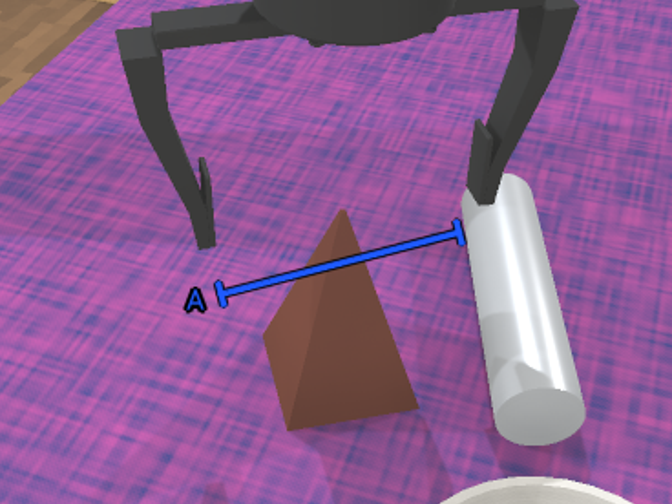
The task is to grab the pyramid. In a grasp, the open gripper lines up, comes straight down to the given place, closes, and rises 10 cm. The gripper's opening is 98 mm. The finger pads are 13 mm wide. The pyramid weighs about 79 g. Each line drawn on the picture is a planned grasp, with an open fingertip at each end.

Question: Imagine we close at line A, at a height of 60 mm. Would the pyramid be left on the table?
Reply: No
